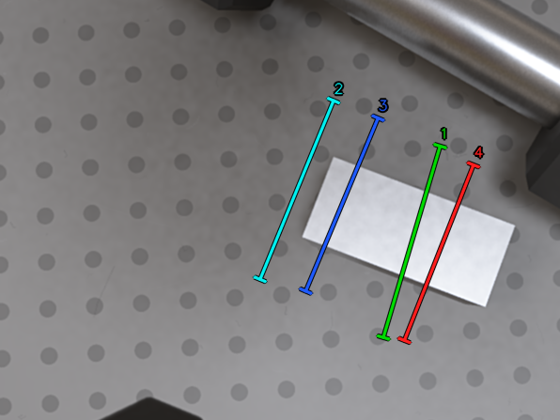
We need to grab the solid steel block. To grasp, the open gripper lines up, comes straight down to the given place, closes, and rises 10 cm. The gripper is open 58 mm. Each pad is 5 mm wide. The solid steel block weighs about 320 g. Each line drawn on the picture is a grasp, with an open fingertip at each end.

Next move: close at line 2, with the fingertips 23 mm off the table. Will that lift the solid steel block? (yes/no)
no
